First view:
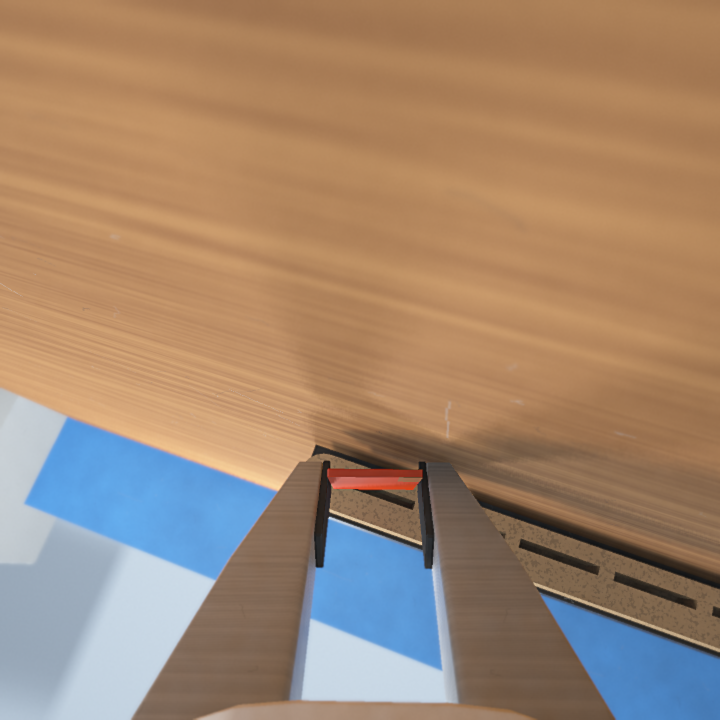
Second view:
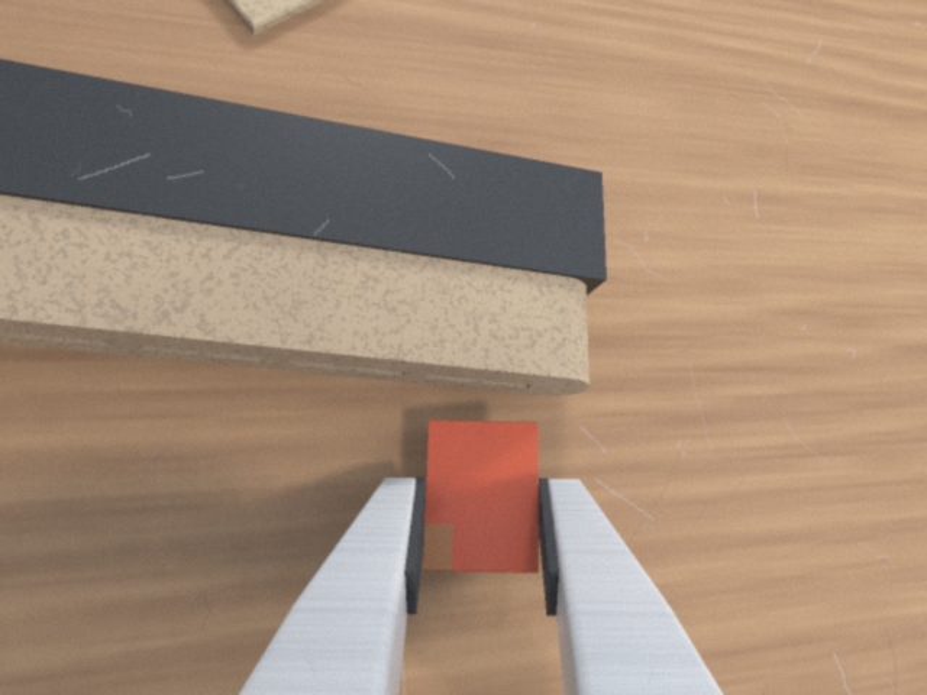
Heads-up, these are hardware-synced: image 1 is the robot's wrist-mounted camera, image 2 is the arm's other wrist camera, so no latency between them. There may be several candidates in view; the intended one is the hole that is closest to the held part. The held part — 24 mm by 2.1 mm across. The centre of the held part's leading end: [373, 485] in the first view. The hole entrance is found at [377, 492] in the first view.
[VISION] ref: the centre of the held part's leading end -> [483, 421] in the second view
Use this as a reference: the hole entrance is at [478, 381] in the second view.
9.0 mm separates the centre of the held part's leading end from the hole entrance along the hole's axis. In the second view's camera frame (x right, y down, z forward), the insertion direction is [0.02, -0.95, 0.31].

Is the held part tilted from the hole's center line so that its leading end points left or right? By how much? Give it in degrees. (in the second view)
1° right

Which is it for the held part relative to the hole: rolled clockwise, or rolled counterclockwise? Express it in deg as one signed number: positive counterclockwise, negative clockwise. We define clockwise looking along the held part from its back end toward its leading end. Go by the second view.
19

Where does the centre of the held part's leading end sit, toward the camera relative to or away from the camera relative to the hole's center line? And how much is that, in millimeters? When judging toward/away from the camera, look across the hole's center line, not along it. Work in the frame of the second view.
1.2 mm away

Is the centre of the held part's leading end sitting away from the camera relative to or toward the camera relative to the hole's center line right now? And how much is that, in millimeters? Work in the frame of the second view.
1.2 mm away

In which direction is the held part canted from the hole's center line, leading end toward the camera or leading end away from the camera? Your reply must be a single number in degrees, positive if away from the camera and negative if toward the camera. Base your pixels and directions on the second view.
0
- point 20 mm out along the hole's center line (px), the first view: [377, 486]
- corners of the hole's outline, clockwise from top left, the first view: [341, 475], [415, 501], [412, 510], [338, 484]
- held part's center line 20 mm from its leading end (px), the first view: [374, 478]
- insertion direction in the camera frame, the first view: [0.02, 0.31, 0.95]
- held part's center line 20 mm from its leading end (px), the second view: [481, 513]
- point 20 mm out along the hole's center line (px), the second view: [477, 470]
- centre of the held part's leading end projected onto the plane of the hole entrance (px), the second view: [483, 382]
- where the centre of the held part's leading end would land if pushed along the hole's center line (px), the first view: [373, 488]
